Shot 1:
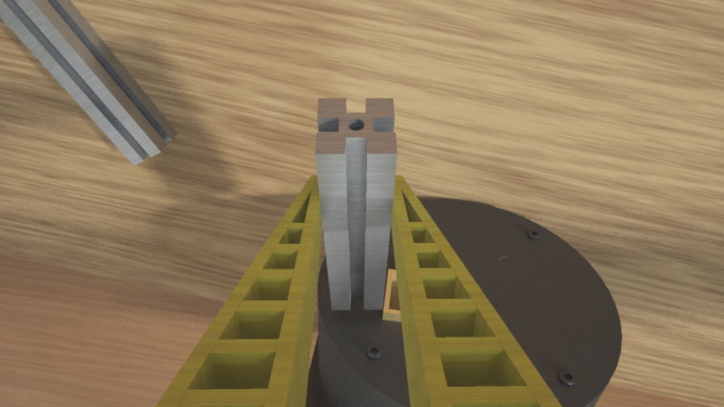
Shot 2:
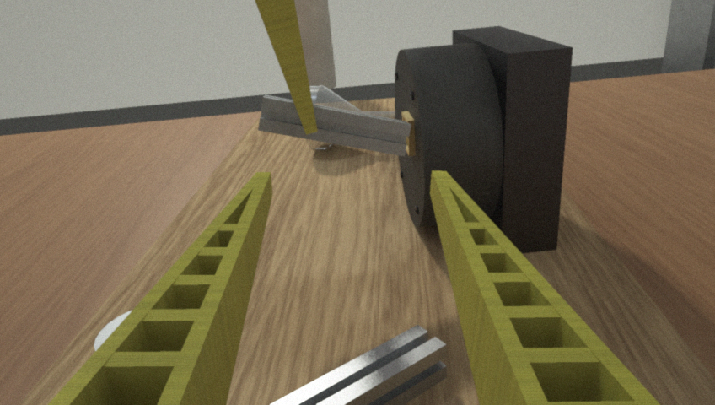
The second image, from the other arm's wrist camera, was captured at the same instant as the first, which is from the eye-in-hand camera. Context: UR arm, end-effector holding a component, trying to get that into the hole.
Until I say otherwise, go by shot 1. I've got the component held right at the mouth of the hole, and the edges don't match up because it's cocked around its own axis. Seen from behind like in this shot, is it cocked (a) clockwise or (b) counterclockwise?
b

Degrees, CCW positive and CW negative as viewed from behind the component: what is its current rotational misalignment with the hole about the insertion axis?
8°

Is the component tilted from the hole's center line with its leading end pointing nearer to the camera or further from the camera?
Further

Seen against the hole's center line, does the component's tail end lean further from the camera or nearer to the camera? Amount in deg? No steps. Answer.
17 deg nearer

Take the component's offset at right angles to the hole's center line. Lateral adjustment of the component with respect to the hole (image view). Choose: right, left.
Right

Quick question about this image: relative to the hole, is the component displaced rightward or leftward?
It's displaced leftward.

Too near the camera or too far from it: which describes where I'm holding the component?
Too near the camera.

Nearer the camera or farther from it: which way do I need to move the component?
Farther from it.
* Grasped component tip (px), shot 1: (357,286)
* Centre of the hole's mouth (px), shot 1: (415,293)
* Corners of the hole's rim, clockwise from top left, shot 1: (392,272), (440,278), (440,315), (388,309)
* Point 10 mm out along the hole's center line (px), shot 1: (419,270)
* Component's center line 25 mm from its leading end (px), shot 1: (356,243)
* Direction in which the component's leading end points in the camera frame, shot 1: [-0.01, 0.59, 0.81]
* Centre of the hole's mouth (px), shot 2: (405,133)
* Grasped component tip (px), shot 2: (404,138)
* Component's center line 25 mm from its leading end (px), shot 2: (353,129)
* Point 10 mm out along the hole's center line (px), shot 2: (386,135)
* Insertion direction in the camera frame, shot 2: [0.99, -0.11, 0.04]
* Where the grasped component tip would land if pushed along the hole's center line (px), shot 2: (410,137)
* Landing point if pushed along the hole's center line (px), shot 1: (356,293)

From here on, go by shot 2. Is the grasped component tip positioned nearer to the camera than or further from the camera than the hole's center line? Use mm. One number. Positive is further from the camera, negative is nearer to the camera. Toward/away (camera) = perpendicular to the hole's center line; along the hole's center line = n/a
-18

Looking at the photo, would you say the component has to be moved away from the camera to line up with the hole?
Yes
